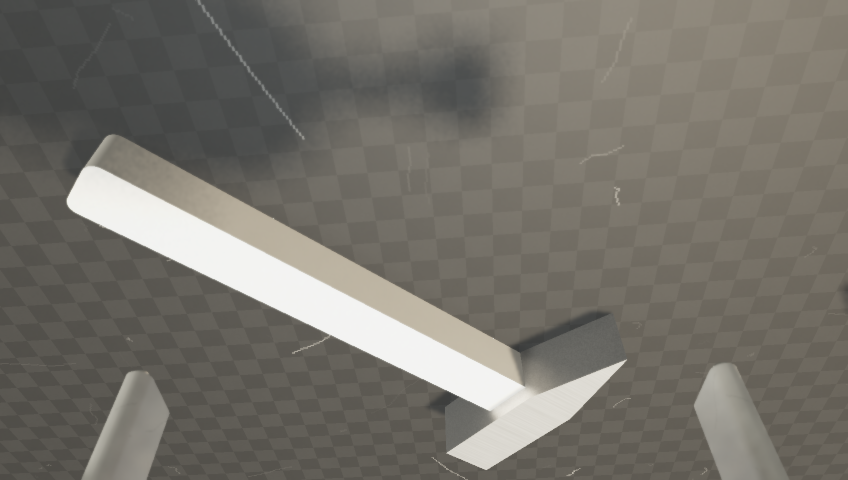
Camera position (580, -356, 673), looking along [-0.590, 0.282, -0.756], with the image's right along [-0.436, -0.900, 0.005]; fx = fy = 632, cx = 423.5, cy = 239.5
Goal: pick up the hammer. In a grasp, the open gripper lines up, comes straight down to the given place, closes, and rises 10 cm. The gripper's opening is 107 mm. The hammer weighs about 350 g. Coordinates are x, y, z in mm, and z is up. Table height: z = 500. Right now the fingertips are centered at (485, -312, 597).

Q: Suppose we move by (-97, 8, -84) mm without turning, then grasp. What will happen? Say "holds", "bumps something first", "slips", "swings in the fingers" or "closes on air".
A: bumps something first

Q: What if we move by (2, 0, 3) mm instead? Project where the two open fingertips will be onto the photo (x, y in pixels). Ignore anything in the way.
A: (151, 394) and (701, 387)
